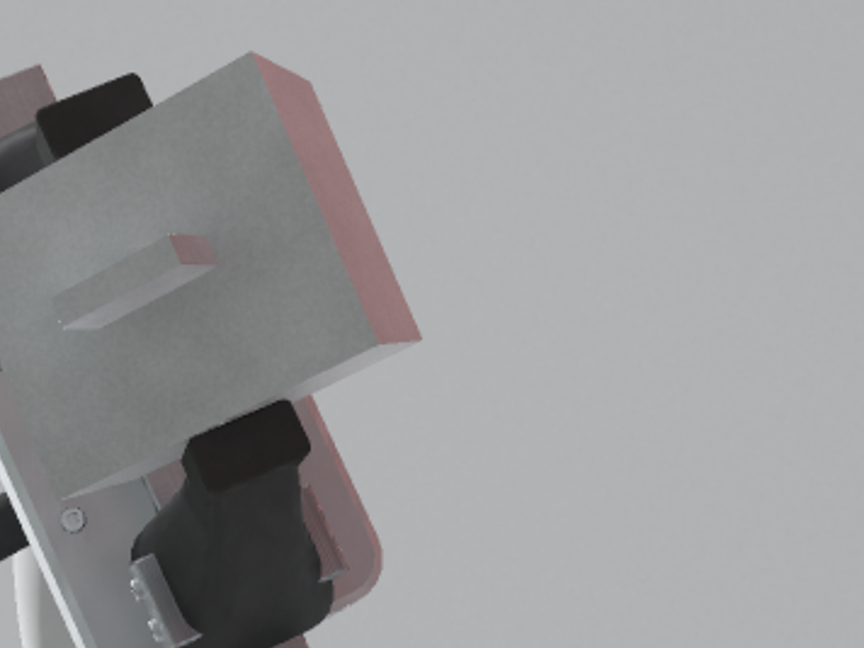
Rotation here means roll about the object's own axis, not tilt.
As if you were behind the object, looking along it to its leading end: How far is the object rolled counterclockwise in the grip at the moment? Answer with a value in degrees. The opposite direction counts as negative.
+1.8

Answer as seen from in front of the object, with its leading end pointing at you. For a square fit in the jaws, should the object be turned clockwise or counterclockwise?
Counterclockwise
